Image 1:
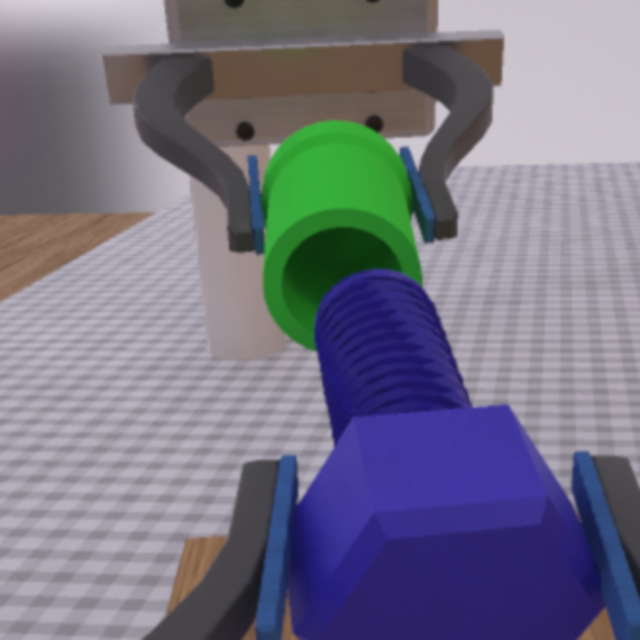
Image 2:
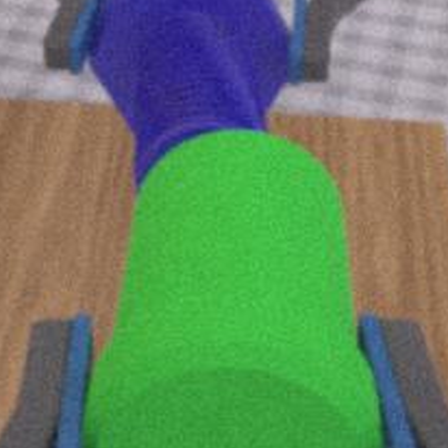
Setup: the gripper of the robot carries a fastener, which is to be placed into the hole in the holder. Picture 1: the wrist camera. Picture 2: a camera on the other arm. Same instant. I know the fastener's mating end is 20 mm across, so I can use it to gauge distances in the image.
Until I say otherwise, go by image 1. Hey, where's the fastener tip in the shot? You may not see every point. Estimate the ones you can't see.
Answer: [374, 322]

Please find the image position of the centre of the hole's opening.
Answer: [342, 284]

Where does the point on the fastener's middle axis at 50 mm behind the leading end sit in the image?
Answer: [431, 526]

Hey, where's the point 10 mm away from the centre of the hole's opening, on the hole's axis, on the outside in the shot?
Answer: [344, 310]

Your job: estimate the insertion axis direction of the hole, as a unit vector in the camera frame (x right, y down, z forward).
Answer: [-0.07, -0.52, 0.85]

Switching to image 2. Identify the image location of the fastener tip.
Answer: [206, 188]

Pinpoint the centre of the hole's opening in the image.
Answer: [238, 223]

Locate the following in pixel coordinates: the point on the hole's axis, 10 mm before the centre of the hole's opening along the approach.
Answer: [240, 184]

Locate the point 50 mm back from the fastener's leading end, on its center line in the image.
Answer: [193, 59]

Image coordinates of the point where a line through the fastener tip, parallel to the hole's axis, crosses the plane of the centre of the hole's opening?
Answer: [202, 233]

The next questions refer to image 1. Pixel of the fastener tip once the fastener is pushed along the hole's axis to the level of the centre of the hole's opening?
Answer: [370, 292]

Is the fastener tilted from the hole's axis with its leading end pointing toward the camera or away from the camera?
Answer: Toward

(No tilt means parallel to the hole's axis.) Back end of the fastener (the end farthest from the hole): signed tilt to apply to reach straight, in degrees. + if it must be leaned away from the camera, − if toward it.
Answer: -4°

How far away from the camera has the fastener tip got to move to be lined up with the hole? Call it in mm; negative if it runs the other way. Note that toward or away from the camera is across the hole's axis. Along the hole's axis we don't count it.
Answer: -1.9

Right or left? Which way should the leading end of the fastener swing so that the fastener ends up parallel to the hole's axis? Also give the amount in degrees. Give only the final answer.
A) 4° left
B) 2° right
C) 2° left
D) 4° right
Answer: D

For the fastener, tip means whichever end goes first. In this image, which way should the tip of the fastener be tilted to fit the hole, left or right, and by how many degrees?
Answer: Right, 4 degrees

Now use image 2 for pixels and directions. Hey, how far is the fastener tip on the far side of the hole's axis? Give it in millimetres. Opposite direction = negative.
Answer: 1.8
